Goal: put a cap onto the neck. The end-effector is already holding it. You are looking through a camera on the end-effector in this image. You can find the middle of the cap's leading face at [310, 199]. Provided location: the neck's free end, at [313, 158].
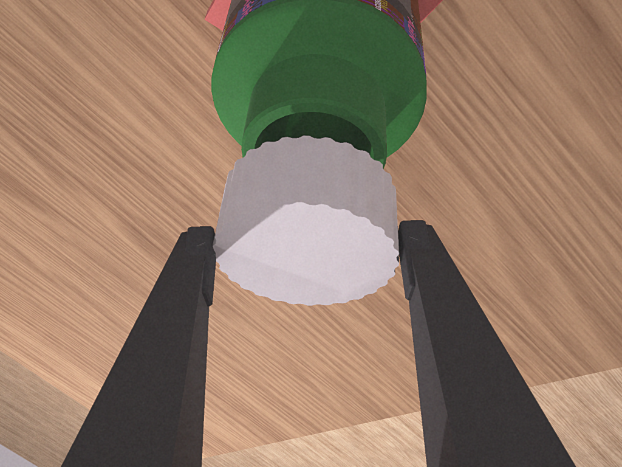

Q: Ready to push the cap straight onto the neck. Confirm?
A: Yes. It's lined up and straight, so guide it straight on.
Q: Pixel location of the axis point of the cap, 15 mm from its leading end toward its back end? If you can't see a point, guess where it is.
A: [306, 243]
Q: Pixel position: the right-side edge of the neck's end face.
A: [383, 164]
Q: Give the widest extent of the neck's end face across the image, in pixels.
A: 140
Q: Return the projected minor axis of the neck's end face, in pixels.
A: 100
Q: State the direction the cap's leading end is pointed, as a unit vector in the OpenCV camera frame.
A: [0.06, -0.82, 0.57]
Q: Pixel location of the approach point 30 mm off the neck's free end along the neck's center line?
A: [306, 242]
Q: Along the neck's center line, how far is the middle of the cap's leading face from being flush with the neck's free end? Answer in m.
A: 0.0154 m
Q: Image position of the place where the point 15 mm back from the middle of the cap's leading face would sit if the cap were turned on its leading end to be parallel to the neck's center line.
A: [306, 243]
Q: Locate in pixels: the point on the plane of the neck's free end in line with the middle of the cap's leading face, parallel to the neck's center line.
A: [313, 158]
